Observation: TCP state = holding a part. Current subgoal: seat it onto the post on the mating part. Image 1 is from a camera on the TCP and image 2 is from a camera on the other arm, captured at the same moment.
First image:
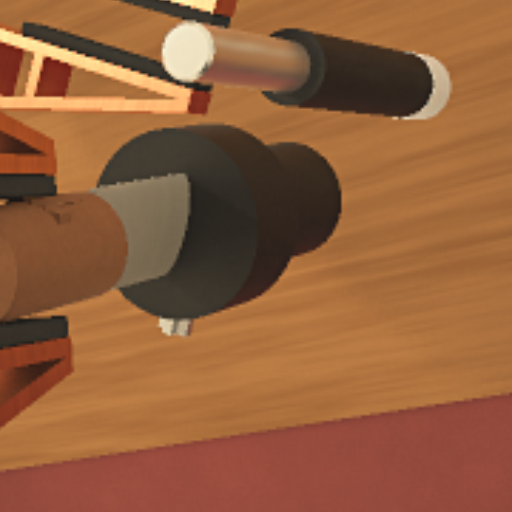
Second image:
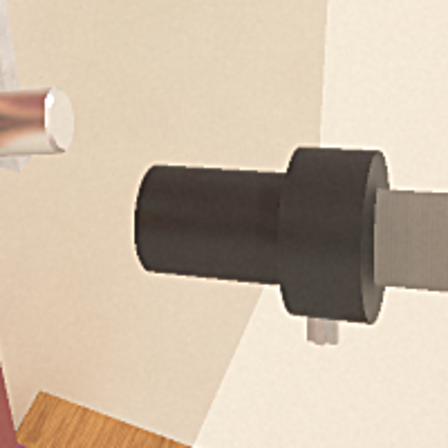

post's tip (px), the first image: (185, 50)
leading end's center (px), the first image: (290, 198)
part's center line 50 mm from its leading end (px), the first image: (87, 243)
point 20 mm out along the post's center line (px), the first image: (115, 39)
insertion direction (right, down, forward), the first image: [0.52, -0.01, 0.86]
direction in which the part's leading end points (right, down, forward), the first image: [0.55, -0.10, 0.83]
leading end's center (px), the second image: (152, 217)
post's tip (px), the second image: (62, 119)
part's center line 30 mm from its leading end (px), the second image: (362, 235)
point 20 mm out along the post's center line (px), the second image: (211, 110)
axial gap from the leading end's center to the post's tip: 3 mm
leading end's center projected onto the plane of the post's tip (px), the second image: (131, 218)
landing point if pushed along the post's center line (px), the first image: (299, 198)
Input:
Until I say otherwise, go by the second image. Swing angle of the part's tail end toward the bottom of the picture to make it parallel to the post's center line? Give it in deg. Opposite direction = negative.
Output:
-6
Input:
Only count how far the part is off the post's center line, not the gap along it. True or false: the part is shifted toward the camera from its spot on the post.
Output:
False
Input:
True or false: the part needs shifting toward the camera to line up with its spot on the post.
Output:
True
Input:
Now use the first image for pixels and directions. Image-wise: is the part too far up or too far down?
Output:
Too far down
